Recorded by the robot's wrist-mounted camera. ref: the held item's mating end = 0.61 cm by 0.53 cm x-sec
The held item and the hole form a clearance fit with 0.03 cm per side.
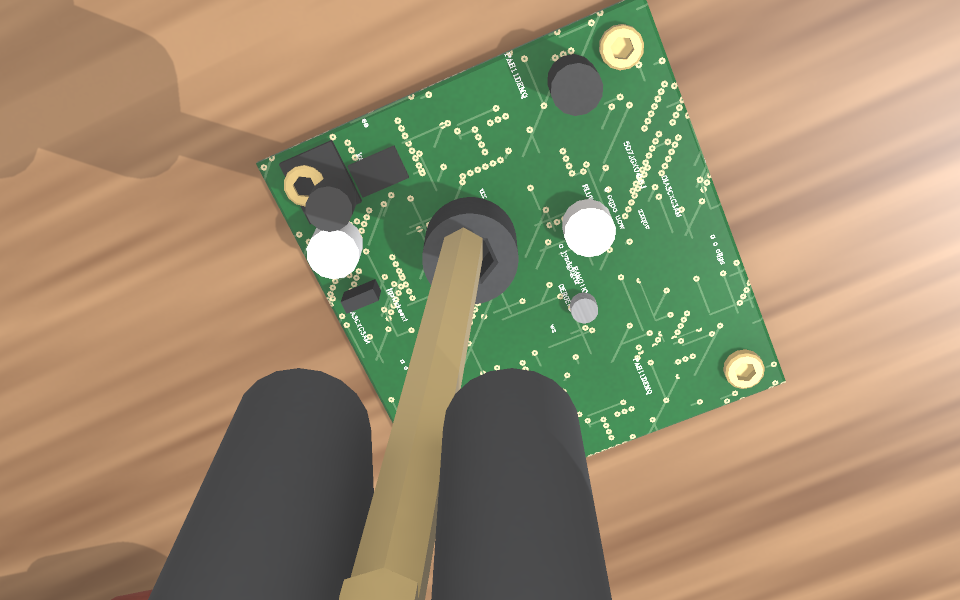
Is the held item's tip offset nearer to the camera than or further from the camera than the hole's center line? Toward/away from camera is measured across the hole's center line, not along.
Nearer
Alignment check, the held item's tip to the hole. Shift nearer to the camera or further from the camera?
Further
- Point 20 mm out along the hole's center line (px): (468,313)
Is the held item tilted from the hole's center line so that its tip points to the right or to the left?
Right
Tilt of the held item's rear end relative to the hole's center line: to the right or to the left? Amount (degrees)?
Left, 4 deg
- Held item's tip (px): (463,247)
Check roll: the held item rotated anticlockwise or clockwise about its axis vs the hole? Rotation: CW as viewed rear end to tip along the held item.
Clockwise
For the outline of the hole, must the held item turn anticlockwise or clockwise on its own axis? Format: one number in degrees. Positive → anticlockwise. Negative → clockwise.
24
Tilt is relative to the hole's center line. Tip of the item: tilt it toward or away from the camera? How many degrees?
Away, 2°
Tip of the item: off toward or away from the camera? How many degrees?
Toward, 2°
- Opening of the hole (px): (470,259)
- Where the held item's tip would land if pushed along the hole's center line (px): (463,244)
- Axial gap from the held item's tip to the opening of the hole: 0.1 cm
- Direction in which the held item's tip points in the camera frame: [0.06, -0.39, 0.92]
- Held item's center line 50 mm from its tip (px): (423,427)
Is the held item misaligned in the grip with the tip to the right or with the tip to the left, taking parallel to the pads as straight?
Right
